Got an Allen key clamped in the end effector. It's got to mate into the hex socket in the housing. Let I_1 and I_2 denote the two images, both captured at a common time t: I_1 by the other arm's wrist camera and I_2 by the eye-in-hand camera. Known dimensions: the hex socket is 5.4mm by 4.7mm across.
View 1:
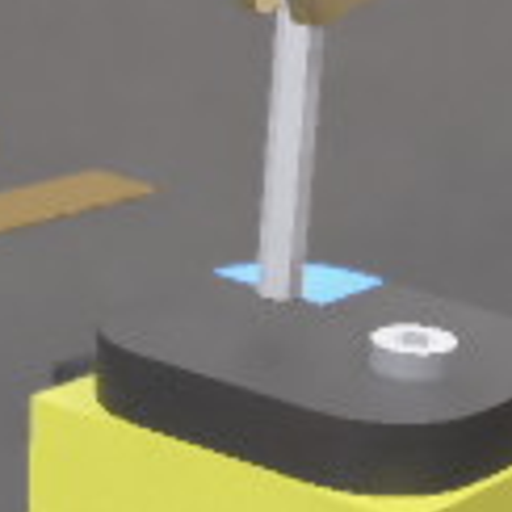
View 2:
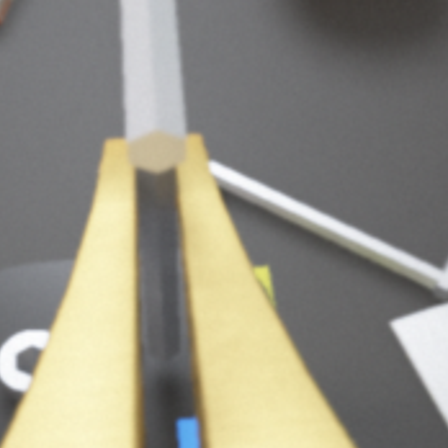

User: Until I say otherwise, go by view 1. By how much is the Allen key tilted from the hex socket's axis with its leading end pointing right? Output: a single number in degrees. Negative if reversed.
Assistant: -1

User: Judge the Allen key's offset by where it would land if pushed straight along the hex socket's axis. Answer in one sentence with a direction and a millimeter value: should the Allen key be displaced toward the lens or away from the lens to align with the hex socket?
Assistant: It should be displaced 11 mm toward the lens.

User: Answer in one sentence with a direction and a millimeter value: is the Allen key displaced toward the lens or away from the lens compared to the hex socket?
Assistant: It is displaced 11 mm away from the lens.

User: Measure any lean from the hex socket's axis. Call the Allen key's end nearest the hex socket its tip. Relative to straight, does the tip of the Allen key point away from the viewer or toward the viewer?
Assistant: toward
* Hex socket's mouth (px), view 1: (414,339)
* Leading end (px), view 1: (278,296)
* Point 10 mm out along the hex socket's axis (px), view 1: (421,250)
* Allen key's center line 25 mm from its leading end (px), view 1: (296,74)
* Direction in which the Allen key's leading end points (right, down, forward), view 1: [-0.10, 0.94, 0.31]
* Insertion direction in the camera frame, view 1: [-0.08, 0.93, 0.35]
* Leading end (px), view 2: (164,346)
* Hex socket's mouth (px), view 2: (31,360)
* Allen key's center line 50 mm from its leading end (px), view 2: (152,104)
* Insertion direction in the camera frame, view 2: [0.02, 0.72, 0.69]
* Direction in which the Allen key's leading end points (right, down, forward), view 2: [0.01, 0.69, 0.72]
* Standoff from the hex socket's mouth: 0 mm
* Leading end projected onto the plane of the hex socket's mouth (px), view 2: (164,347)
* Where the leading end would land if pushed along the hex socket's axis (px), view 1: (278,298)
